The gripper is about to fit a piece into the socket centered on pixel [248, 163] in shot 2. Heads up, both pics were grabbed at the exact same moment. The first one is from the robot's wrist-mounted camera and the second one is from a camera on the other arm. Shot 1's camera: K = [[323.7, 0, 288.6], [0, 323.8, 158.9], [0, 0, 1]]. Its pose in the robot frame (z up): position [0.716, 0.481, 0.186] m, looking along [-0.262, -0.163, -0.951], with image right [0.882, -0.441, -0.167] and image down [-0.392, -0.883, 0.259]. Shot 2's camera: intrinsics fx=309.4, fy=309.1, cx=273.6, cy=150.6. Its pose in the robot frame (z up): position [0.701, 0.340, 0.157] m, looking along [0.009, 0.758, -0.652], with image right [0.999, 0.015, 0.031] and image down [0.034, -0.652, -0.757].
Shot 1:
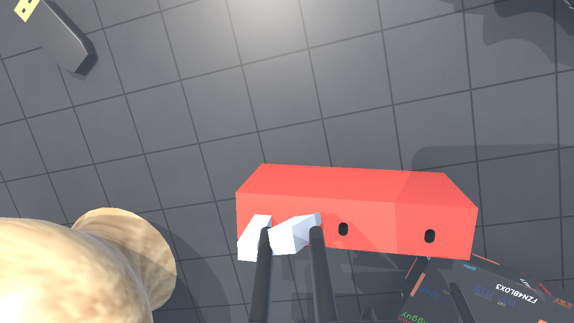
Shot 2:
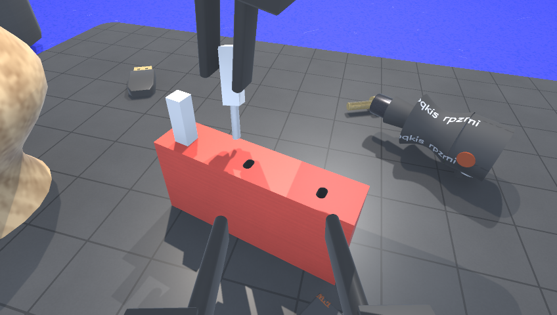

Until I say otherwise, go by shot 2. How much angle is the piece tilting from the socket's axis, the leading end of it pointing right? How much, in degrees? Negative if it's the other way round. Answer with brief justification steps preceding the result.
Leading end at (236, 137)
30 mm back along its center line: (231, 61)
If it were straight, that would be at (232, 69)
The difference has a component of 1.6 px left
At about 2.82 px/mm, that's 1.6 / 2.82 = 0.6 mm
Its rear end leans asin(0.6 / 30) = 1° that way, so its leading end points right
So: 1
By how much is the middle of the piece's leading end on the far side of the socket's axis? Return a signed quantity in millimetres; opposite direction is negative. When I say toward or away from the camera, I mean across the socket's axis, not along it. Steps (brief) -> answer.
Shot 2: leading end at (236, 137), socket at (248, 163)
Shot 1: leading end at (317, 218), socket at (343, 229)
Let g be the gap along the axis, d the offset away from shot 2's camera, and s the offset to the right in shot 2
s ≈ -4.3 mm
In shot 2 it looks 10.8 mm out along the axis: 0.73 g + 0.68 d + 0.02 s = 10.8
In shot 1 it looks -3.3 mm out along the axis: 0.45 g - 0.76 d - 0.47 s = -3.3
Solving: g = 5.4 mm, d = 10.2 mm
So: 10.2
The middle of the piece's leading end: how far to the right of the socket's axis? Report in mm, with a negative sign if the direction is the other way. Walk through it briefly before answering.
Leading end at (236, 137), socket at (248, 163)
Gap along the axis ≈ 5.3 mm
Pushed straight in, it lands at (237, 147)
Its miss has a component of 10.6 px left
Scale that way ≈ 2.47 px/mm
Offset = 10.6 / 2.47 = 4.3 mm
So: -4.3
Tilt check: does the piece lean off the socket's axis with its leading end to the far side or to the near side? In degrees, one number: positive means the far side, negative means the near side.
-18
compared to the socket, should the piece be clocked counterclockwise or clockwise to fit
clockwise
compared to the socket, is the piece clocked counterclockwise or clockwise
counterclockwise
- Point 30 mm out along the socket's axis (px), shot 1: (342, 277)
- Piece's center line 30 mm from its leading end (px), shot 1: (289, 236)
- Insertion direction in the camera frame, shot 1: [0.17, -0.26, 0.95]
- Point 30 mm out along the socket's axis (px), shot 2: (246, 98)
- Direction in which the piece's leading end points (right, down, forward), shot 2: [0.02, 0.92, 0.38]
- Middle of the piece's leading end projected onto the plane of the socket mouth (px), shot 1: (319, 212)
